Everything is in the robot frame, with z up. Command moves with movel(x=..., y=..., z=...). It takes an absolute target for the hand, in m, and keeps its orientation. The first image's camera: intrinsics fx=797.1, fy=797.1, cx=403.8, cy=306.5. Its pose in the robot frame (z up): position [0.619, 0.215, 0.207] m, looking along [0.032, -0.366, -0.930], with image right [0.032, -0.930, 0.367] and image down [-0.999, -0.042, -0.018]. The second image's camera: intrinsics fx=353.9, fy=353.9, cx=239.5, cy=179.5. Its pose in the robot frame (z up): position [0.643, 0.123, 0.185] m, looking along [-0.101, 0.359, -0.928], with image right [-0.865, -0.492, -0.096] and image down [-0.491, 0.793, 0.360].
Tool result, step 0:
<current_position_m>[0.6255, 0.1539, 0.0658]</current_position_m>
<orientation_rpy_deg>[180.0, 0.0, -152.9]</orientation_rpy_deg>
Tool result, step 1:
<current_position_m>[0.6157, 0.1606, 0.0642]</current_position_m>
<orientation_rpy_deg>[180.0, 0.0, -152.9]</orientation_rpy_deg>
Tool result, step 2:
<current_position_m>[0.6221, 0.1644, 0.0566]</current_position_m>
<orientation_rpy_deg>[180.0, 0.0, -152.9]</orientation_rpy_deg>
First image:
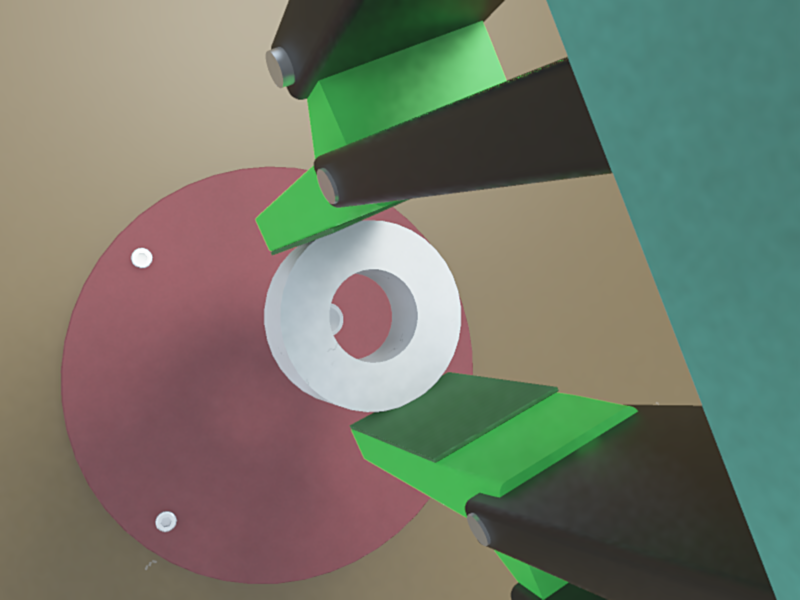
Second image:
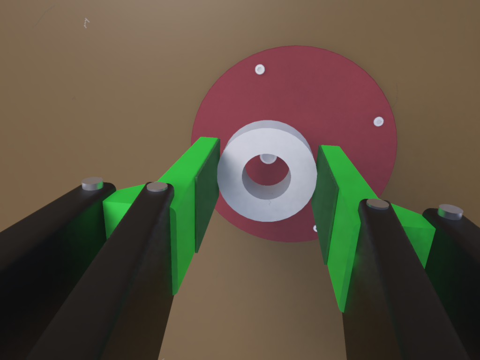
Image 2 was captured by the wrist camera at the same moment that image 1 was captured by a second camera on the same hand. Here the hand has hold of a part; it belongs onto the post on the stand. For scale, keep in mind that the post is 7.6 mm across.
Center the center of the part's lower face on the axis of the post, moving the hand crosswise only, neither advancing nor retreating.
movel(x=0.6215, y=0.1652, z=0.0566)

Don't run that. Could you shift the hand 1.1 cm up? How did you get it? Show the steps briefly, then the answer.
Now at [0.6221, 0.1644, 0.0566]
Move by [0.0000, 0.0000, 0.0110]
x: 0.6221 + 0.0000 = 0.6221
y: 0.1644 + 0.0000 = 0.1644
z: 0.0566 + 0.0110 = 0.0676
Answer: movel(x=0.6221, y=0.1644, z=0.0676)

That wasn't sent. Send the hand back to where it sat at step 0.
movel(x=0.6255, y=0.1539, z=0.0658)
